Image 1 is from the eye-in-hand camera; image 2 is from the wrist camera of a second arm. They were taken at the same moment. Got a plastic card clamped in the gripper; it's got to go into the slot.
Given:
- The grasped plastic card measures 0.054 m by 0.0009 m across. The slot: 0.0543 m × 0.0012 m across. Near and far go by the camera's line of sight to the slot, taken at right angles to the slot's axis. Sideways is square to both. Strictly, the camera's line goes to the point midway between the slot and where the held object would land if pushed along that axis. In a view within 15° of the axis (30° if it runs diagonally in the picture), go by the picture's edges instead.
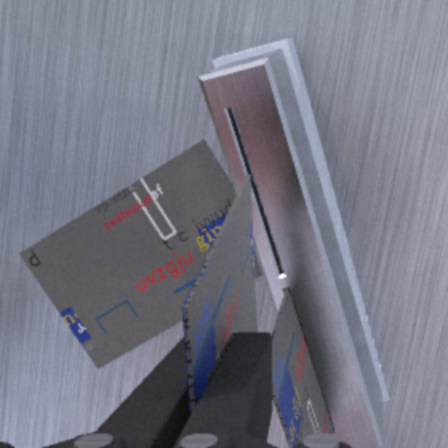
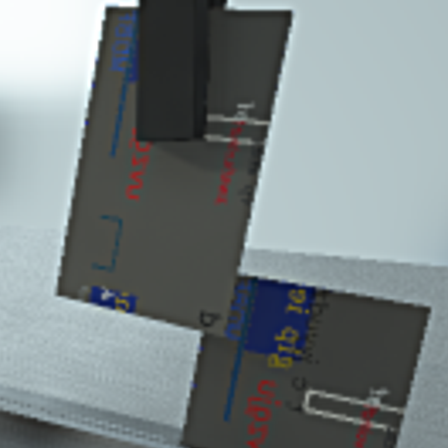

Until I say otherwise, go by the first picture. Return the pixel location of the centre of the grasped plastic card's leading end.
(253, 273)
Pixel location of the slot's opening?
(256, 195)
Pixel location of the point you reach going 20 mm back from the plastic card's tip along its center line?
(244, 302)
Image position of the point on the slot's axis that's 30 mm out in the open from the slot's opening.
(239, 224)
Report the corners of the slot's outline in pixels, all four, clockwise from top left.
(227, 112), (231, 111), (282, 272), (279, 272)
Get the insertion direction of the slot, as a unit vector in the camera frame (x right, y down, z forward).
[0.02, -0.33, 0.94]
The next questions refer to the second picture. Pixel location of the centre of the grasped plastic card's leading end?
(135, 315)
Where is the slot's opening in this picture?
(73, 416)
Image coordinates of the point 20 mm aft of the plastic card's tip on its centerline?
(148, 247)
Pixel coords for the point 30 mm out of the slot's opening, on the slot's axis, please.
(89, 321)
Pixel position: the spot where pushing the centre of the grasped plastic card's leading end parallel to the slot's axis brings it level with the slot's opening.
(115, 426)
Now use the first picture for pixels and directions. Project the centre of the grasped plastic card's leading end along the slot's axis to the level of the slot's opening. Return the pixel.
(270, 233)
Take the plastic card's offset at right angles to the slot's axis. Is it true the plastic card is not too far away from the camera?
No
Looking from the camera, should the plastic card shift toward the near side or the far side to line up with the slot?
Near side
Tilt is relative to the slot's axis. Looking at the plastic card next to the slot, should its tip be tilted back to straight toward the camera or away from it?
Its tip should be tilted back toward the camera.
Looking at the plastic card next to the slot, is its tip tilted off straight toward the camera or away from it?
Its tip is tilted off away from the camera.
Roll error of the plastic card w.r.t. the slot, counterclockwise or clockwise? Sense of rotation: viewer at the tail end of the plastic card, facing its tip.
clockwise
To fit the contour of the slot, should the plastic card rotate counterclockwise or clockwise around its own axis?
counterclockwise
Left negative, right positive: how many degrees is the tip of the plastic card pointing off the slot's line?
-2°
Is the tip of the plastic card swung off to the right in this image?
No.
